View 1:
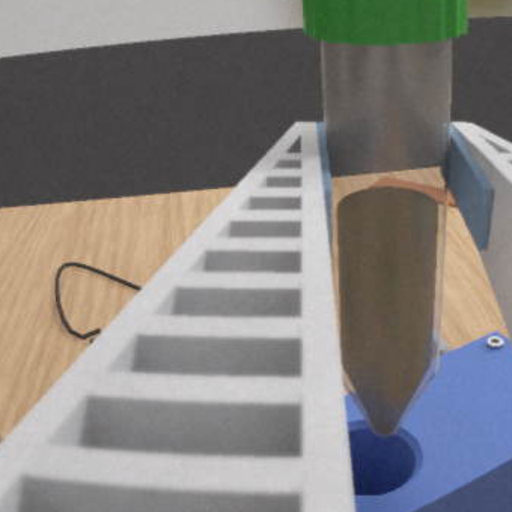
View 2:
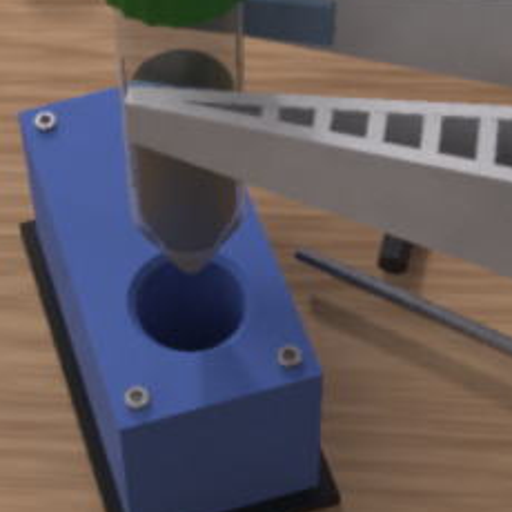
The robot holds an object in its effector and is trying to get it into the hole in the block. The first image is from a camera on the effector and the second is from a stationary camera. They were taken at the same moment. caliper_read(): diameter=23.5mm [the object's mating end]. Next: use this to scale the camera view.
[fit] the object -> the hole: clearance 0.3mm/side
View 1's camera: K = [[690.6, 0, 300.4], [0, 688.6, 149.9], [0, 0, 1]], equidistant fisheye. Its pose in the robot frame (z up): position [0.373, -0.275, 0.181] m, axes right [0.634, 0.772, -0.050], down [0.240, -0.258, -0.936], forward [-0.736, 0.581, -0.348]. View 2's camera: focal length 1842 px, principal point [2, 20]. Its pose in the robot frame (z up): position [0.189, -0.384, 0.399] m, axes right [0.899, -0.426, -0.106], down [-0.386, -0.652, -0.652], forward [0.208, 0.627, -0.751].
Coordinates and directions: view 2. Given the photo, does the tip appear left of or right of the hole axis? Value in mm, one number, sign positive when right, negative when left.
0.7

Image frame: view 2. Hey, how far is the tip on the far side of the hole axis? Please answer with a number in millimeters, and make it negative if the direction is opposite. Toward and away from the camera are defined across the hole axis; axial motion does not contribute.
4.0

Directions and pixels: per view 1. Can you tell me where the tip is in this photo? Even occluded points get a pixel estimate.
[384, 429]

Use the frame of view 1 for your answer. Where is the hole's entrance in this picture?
[367, 456]

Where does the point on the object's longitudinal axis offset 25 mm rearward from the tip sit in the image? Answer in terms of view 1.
[386, 347]

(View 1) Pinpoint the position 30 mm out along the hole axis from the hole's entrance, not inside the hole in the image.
[368, 363]

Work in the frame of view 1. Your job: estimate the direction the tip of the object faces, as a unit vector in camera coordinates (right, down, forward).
[0.05, 0.94, 0.35]

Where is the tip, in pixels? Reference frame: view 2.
[190, 261]

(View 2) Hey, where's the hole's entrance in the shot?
[189, 300]

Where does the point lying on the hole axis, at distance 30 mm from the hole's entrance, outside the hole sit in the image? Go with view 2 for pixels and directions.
[185, 221]

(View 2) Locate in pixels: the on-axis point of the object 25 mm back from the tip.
[187, 194]

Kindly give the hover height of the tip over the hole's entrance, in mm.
9.0

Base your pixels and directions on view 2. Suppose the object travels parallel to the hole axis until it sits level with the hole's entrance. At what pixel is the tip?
[192, 284]

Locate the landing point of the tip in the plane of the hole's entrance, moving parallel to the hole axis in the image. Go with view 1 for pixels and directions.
[383, 454]
